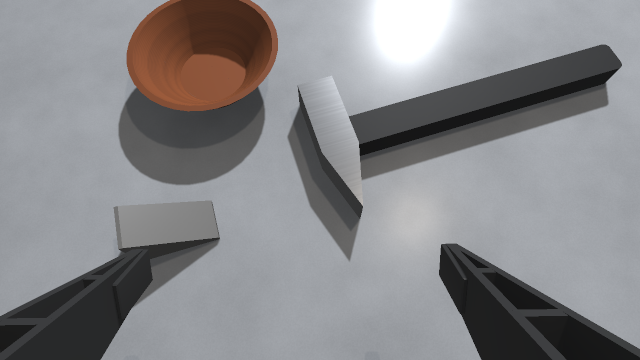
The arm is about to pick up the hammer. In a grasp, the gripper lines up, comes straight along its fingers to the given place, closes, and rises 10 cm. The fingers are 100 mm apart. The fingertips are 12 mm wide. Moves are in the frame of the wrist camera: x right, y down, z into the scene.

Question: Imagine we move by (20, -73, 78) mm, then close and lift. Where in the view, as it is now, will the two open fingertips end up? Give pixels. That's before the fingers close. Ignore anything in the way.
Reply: (247, 97) and (435, 93)

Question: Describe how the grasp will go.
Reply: The fingers miss it, and close on air.

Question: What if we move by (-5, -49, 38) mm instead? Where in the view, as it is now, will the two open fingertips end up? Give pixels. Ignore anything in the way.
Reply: (174, 135) and (403, 130)
